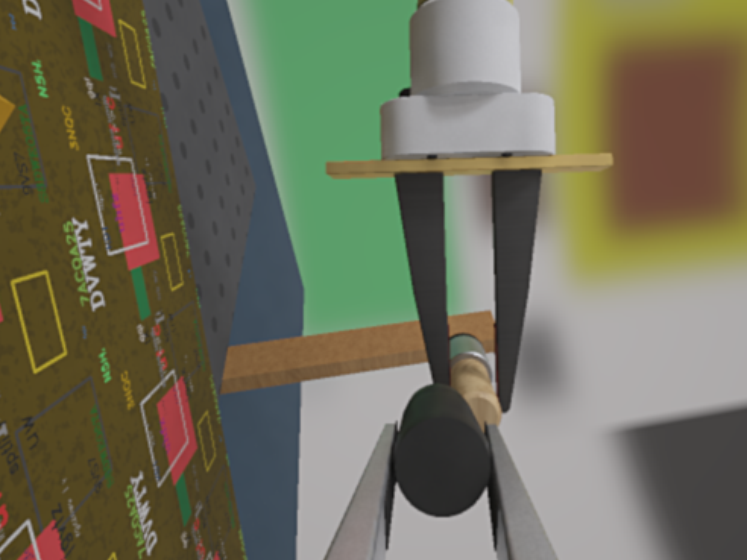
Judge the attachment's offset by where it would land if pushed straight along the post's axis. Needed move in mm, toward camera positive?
-4 mm
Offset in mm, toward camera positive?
4 mm
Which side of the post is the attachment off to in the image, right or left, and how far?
Left, 18 mm
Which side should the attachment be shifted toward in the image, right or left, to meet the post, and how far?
Right, 18 mm
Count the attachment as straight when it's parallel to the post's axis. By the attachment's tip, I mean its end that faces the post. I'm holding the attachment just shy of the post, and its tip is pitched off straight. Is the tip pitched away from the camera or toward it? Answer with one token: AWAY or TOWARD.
AWAY
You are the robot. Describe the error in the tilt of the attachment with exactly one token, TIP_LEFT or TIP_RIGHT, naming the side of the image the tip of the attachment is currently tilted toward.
TIP_LEFT
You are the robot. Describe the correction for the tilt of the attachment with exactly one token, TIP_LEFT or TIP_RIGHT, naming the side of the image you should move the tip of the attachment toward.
TIP_RIGHT
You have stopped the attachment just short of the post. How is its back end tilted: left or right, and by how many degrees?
Right, 2.3°
